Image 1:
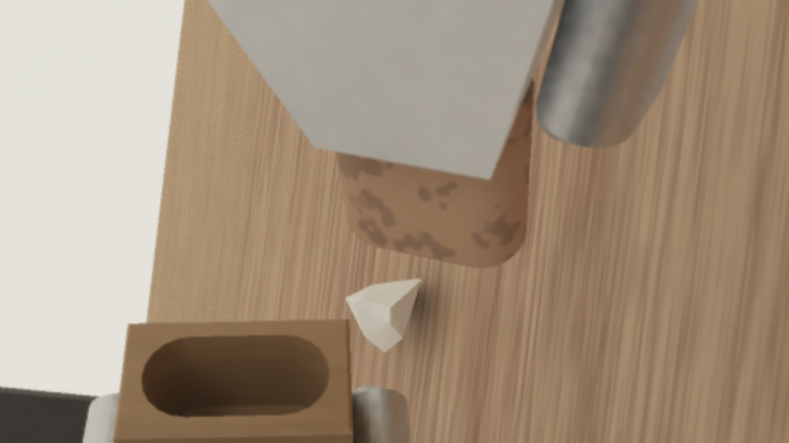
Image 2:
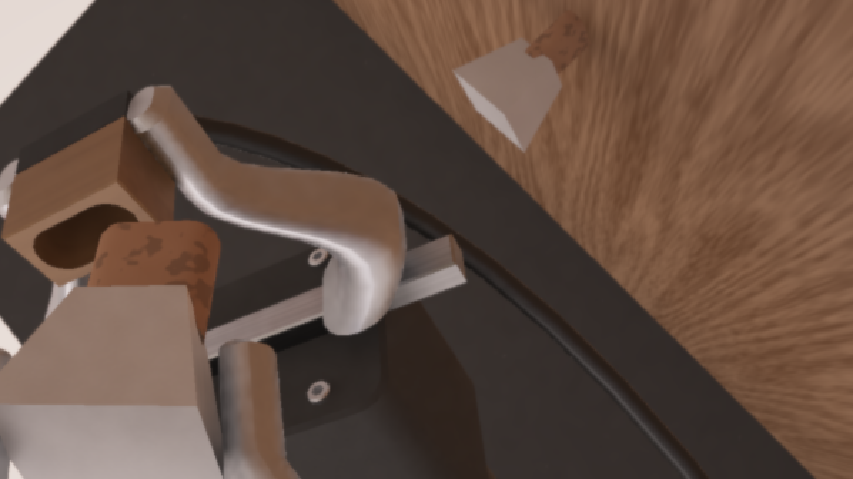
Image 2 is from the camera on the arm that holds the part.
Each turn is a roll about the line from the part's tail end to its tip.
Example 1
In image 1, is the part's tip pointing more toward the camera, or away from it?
Away

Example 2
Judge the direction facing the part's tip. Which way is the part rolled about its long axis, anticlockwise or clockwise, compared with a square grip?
Clockwise
